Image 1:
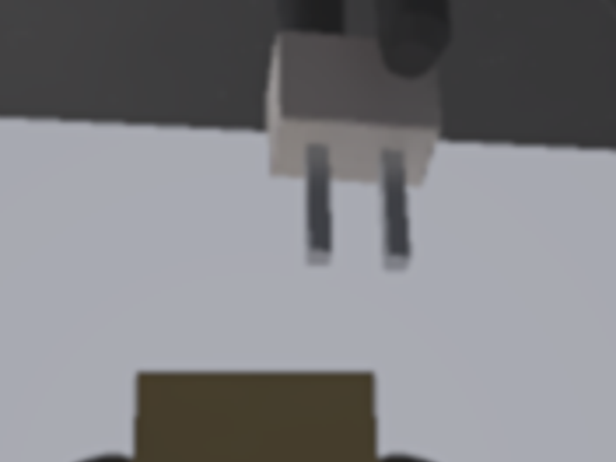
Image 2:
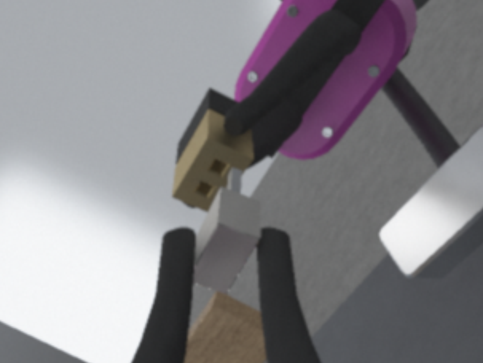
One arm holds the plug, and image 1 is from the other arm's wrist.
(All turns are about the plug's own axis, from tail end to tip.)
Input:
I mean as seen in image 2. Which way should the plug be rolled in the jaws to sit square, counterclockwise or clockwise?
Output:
Counterclockwise
